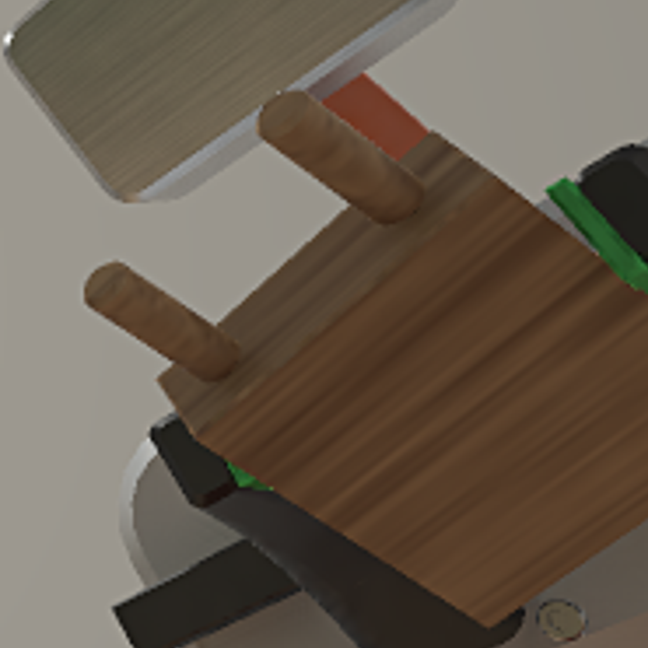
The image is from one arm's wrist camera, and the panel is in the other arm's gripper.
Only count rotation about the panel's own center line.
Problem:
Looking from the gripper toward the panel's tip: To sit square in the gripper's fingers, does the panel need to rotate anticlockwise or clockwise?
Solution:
Anticlockwise
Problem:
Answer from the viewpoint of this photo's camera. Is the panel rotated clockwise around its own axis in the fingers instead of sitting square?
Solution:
No
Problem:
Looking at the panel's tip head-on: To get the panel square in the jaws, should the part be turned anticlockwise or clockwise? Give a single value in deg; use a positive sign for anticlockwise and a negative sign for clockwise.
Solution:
-11
